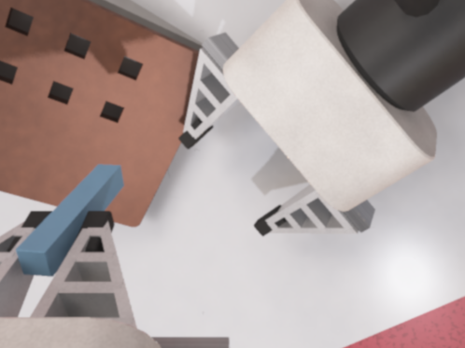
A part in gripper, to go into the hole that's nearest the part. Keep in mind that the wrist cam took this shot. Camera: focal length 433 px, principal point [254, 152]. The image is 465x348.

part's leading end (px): [111, 174]
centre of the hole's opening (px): [112, 112]
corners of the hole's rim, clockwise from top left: [105, 100], [124, 107], [117, 123], [99, 116]
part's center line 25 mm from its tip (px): [81, 209]
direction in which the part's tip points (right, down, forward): [0.12, -0.43, 0.89]
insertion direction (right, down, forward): [-0.20, -0.48, 0.85]
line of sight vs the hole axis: 24 deg
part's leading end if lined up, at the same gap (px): [99, 172]
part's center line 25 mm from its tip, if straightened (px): [105, 212]
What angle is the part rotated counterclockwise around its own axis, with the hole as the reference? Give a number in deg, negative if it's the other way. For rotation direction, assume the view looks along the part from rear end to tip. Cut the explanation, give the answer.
29
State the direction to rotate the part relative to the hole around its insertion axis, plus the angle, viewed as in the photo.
clockwise, 29°
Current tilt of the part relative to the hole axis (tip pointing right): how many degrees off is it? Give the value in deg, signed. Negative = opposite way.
19
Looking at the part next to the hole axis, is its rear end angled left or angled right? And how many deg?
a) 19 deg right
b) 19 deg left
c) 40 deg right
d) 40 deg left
b
